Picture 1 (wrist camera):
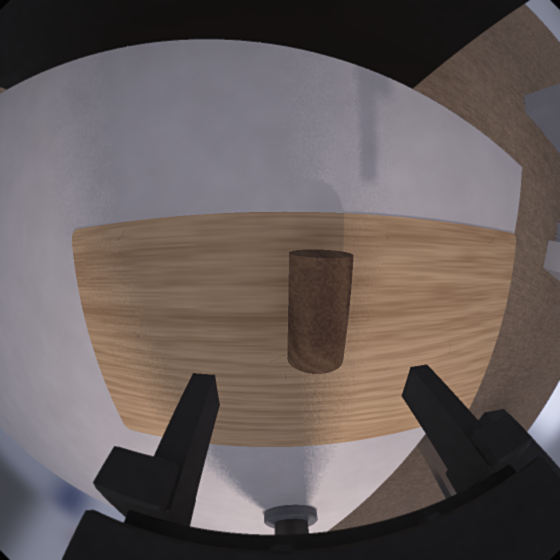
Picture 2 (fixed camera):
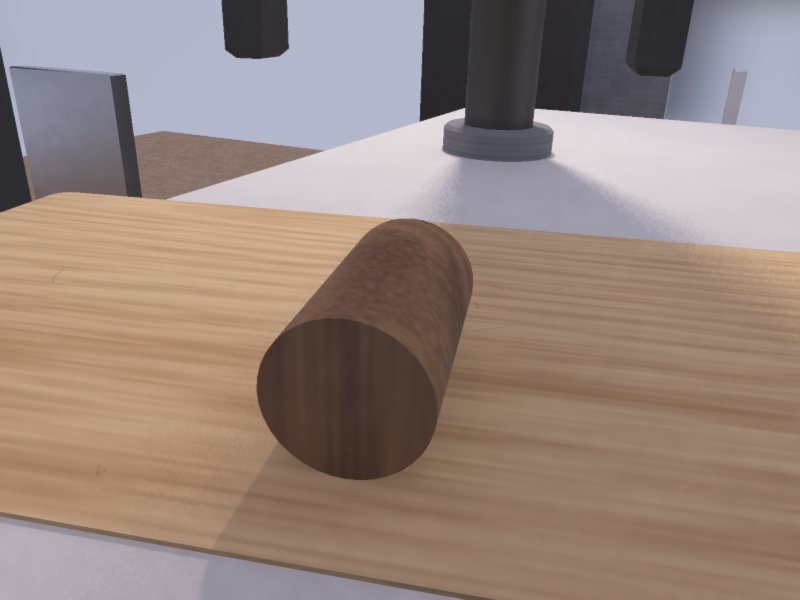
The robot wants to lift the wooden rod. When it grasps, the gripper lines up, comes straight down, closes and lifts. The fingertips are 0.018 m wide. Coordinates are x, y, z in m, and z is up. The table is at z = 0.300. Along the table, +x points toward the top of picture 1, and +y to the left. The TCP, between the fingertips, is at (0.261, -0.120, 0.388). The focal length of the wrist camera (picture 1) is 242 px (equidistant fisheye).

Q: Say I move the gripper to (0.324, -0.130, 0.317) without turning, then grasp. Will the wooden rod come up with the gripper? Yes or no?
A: No

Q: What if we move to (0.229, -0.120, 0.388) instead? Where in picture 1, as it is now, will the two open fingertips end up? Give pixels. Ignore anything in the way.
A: (227, 434) and (388, 425)

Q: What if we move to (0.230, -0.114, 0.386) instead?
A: (215, 427) and (377, 422)

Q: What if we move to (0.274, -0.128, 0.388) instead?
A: (233, 364) and (424, 354)

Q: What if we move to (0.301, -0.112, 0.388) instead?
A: (188, 303) and (407, 302)
